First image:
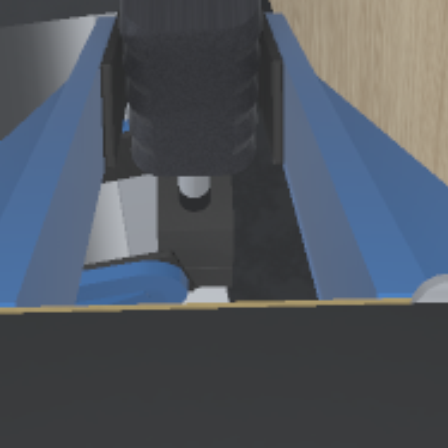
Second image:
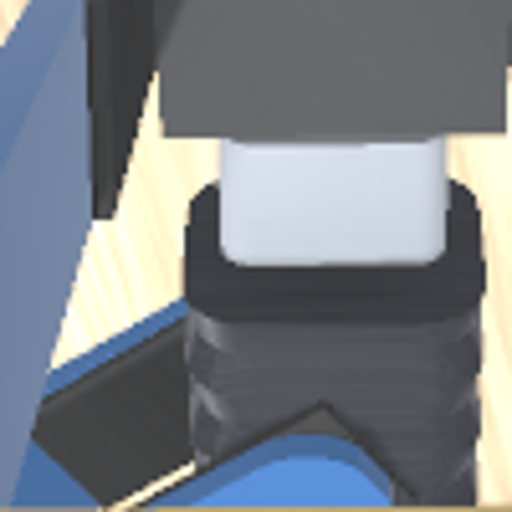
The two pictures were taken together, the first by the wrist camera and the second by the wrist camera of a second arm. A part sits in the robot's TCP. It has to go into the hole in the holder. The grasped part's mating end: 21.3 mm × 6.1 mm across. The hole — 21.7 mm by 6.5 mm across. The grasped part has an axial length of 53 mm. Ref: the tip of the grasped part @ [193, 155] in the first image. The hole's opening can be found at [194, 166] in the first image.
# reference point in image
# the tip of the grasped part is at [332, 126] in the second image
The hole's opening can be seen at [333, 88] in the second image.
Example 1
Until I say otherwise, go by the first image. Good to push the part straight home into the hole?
Yes. It's lined up and straight, so guide it straight in.
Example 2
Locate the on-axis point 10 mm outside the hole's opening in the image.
[193, 138]
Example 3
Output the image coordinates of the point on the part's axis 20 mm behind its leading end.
[192, 94]
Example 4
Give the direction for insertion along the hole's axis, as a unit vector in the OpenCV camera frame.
[0.01, 0.68, 0.73]
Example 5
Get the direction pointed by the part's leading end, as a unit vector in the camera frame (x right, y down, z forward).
[0.01, 0.68, 0.73]
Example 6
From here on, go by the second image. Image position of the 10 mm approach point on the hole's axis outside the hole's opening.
[333, 178]
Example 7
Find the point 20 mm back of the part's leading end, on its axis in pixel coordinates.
[334, 297]
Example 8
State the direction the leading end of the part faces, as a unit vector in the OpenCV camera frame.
[-0.01, -0.86, -0.51]
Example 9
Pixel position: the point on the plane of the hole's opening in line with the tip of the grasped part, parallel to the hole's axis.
[332, 89]
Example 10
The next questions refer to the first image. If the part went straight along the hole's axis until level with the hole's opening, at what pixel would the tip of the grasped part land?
[193, 167]
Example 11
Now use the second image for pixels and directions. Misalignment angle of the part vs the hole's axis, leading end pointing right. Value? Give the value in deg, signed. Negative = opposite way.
0
